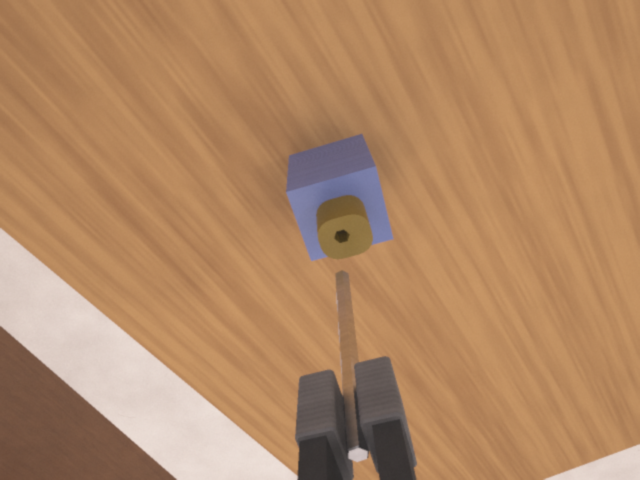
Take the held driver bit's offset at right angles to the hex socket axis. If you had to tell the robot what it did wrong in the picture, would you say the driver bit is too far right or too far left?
I'd say it's too far left.
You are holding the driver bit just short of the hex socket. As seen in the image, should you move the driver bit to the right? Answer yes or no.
Yes
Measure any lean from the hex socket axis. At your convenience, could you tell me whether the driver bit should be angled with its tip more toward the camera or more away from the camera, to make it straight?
Toward
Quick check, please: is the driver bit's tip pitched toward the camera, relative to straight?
No
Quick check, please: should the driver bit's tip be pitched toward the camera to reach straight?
Yes
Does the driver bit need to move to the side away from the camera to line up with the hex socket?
No
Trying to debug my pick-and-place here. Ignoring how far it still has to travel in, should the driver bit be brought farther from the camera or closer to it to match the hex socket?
Closer
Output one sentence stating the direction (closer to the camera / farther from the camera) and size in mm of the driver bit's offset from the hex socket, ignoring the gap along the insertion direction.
The driver bit is 11.1 mm farther from the camera.
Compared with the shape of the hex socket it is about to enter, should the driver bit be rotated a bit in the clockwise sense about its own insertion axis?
Yes
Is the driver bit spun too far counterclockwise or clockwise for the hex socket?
Counterclockwise
